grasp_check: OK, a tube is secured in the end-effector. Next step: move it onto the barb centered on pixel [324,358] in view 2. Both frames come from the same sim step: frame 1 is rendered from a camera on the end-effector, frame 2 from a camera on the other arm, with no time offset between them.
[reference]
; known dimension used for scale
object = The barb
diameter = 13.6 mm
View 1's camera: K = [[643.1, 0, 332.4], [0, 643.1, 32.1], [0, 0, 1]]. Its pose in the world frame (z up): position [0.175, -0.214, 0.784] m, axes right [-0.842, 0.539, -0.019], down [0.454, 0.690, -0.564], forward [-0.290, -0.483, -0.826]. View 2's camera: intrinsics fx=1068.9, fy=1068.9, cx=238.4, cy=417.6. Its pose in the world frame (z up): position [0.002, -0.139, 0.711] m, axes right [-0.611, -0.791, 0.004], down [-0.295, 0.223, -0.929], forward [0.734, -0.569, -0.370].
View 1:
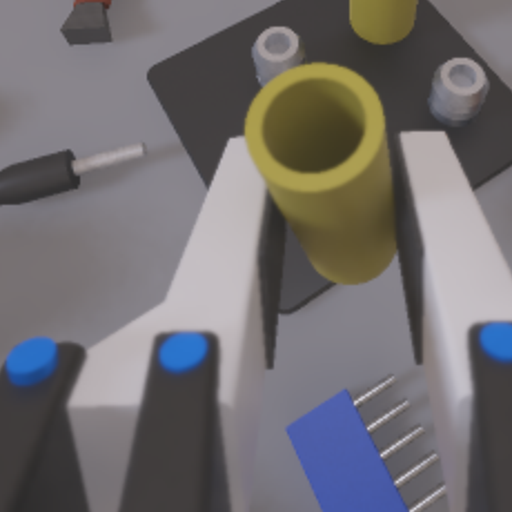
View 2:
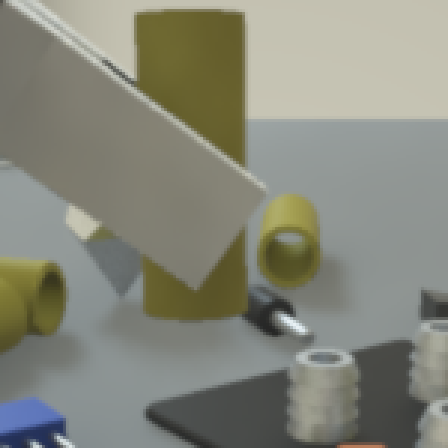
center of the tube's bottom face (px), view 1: (351, 236)
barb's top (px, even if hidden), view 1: (349, 144)
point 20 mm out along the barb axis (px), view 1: (349, 103)
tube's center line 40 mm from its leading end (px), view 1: (323, 153)
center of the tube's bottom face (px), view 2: (195, 311)
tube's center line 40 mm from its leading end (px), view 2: (191, 76)
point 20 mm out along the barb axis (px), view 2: (328, 251)
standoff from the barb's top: 9.5 mm
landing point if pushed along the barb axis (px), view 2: (196, 361)
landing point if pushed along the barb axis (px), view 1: (351, 249)

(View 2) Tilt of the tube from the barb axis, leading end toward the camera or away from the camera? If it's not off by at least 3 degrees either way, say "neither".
toward

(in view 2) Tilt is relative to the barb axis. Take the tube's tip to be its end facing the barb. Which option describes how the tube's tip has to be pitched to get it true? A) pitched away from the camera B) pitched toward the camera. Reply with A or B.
A

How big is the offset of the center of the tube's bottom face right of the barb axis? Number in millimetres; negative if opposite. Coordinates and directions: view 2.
-23.5

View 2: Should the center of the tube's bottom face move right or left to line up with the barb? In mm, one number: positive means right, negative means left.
23.5

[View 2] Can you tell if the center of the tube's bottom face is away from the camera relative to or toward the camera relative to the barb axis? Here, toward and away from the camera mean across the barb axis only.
toward

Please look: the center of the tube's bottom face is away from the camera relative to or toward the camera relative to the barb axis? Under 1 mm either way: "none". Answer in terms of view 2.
toward

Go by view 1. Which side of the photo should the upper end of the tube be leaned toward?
The right.

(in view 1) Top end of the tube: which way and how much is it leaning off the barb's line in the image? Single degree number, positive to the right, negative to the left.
-6°

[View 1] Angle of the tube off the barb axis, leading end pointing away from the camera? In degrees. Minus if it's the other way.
0
